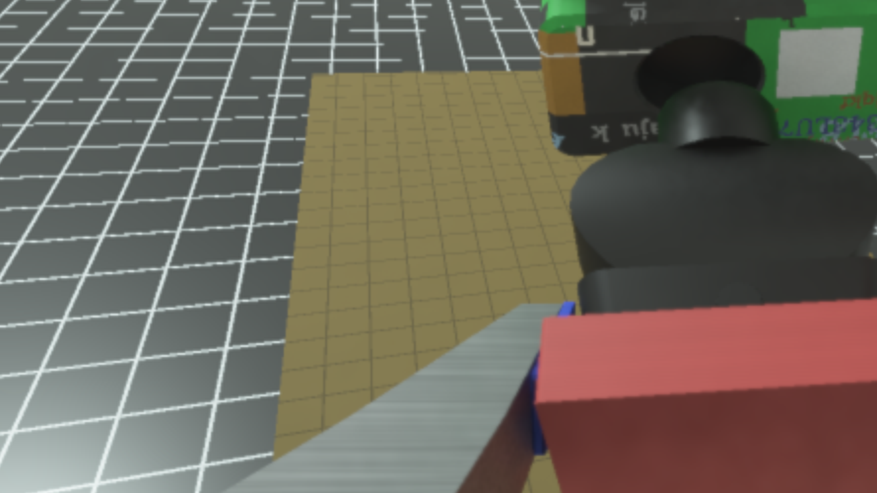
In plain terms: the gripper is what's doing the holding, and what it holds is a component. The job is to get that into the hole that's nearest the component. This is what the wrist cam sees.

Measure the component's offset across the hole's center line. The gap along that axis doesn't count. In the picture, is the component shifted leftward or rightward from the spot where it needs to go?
It's shifted rightward.

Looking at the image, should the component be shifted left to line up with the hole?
Yes

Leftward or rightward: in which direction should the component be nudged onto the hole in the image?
Leftward

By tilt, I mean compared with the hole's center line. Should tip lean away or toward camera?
away

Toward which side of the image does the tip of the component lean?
Right

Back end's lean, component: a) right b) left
b

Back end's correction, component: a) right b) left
a
